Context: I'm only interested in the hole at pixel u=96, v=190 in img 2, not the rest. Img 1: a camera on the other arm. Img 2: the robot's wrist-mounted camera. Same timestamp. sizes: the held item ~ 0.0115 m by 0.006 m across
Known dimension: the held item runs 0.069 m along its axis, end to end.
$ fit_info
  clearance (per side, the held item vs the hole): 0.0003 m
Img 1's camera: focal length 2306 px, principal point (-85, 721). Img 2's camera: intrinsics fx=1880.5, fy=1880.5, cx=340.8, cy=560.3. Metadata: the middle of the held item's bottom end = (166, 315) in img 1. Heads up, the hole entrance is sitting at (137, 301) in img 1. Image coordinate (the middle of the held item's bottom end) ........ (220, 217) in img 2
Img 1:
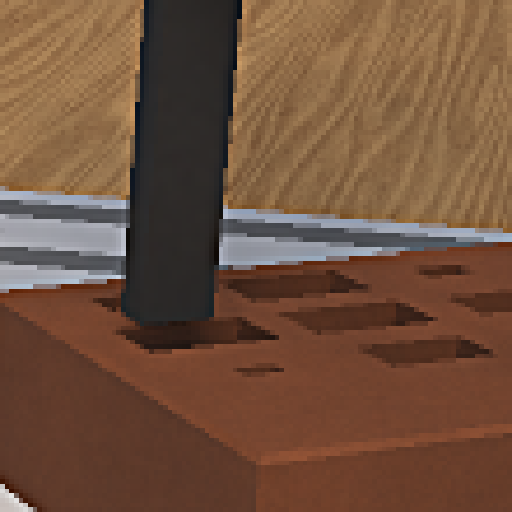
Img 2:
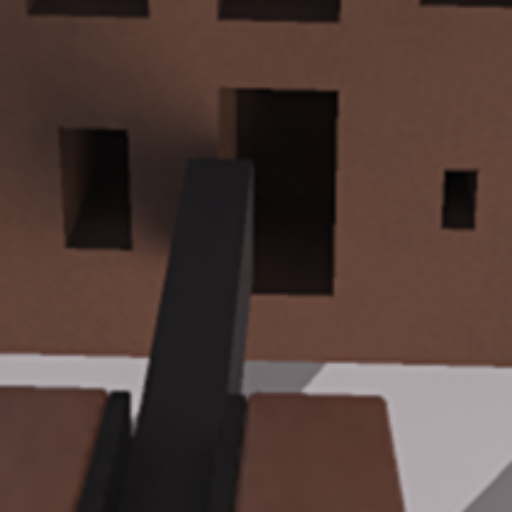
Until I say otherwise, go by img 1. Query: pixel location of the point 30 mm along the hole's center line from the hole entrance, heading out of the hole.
(152, 91)
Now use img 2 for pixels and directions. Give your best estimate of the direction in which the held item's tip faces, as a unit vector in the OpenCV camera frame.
[0.00, -0.52, 0.86]
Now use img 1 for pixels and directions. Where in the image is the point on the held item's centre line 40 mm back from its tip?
(191, 23)
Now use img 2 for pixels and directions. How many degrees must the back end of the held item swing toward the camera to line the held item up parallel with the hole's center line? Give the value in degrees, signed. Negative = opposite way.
-0.3
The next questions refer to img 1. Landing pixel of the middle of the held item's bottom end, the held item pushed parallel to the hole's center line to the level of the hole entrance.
(165, 324)
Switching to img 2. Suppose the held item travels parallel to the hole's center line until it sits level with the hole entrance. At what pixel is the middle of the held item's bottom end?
(221, 212)
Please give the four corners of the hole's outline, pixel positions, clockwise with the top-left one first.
(58, 127), (128, 129), (132, 250), (64, 249)
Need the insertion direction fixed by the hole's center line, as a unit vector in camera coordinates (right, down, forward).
[0.01, -0.52, 0.86]
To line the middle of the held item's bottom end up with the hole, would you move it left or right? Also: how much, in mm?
left, 12 mm
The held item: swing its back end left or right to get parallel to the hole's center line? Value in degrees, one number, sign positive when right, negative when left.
-1.0
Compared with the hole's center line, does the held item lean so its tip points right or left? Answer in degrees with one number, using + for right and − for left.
-1.0
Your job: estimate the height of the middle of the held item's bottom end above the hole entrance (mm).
1 mm
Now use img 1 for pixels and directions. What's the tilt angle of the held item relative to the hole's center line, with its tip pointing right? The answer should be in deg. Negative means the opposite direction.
-0.5
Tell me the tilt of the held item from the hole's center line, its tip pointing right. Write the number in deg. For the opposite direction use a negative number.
-0.5
